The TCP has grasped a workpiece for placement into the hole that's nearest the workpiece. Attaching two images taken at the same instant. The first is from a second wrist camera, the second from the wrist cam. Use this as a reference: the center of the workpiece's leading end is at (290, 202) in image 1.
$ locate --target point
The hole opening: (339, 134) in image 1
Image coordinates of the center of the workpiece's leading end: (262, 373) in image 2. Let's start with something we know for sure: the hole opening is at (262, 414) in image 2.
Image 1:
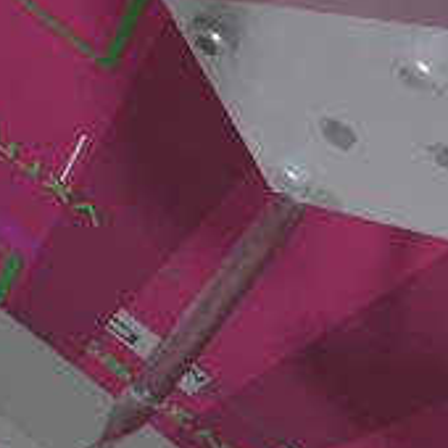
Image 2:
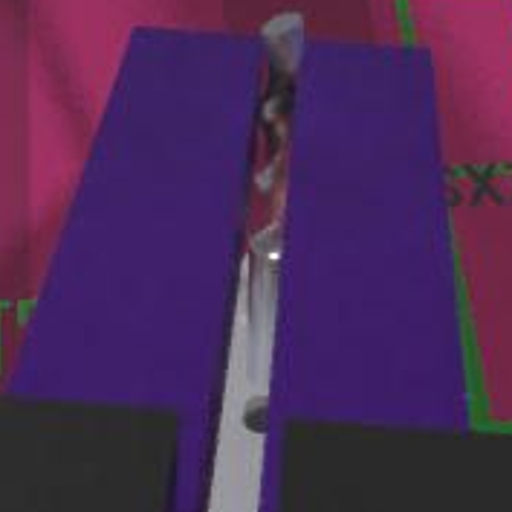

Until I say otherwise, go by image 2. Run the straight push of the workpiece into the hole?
Yes. It's lined up and straight, so guide it straight in.

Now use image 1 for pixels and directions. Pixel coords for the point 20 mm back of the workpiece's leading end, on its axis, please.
(180, 346)

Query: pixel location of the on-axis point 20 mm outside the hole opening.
(232, 276)

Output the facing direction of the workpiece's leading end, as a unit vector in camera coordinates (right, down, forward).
[0.60, -0.78, 0.19]

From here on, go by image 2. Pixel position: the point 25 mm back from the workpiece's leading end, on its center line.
(269, 250)

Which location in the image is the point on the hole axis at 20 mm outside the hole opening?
(267, 325)

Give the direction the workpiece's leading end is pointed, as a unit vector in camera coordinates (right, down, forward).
[-0.05, 0.66, 0.75]

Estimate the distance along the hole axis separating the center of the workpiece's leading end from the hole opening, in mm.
9.5 mm

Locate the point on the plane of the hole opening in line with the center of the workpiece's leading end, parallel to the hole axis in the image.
(260, 413)

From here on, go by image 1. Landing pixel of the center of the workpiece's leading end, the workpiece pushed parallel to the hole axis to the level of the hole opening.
(340, 136)
